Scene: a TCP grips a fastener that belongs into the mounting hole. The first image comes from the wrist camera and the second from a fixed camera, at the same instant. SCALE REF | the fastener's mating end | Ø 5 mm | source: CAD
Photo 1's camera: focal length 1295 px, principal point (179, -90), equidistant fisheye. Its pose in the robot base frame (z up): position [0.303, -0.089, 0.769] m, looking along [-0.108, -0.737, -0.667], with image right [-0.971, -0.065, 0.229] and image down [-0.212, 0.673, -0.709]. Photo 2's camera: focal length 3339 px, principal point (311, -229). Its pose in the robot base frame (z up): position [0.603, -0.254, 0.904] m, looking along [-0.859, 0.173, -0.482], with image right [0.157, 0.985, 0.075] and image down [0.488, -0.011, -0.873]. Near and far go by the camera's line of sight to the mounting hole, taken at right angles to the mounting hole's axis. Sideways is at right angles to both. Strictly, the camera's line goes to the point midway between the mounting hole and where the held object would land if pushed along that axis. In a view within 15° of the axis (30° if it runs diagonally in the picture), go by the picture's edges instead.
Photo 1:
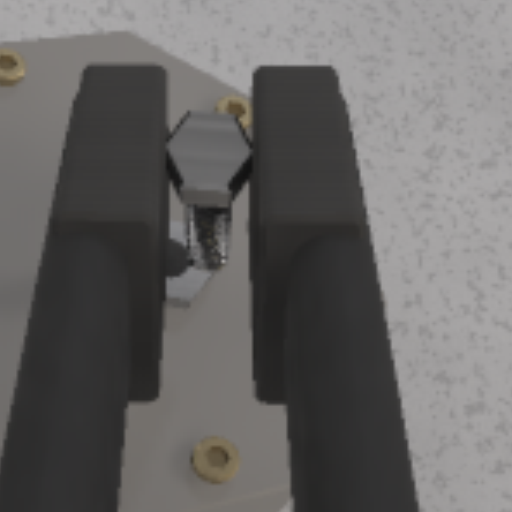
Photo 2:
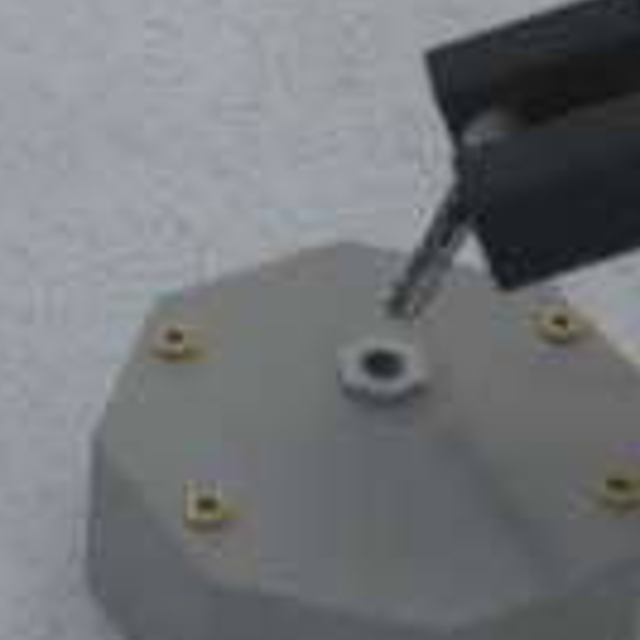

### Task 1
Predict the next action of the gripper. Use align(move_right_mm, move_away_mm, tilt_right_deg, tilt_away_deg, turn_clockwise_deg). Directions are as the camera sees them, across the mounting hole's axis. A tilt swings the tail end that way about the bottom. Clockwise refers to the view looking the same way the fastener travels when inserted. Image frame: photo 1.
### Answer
align(-4.2, 1.2, 7, 19, 0)
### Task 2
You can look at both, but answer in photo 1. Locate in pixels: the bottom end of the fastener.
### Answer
(207, 254)
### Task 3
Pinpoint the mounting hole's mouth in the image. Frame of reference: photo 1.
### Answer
(167, 257)
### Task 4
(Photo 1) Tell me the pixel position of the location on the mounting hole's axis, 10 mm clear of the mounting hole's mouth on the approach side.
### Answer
(187, 213)
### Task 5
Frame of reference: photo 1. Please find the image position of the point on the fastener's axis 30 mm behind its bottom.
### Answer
(208, 164)
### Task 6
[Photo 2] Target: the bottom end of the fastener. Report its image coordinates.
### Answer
(400, 307)
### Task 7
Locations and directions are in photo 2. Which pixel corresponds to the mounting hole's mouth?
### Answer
(382, 364)
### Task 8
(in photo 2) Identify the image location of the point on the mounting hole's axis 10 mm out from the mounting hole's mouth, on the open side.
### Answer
(389, 300)
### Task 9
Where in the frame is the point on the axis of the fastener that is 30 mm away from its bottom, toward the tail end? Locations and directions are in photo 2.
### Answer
(496, 152)
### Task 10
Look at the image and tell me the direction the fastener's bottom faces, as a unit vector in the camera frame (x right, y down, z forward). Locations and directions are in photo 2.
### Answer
[-0.37, 0.71, 0.59]
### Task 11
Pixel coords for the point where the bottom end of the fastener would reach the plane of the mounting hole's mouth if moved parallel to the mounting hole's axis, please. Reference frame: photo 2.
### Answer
(396, 345)
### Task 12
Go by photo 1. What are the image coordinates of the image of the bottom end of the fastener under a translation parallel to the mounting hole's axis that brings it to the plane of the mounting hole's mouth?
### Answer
(195, 279)
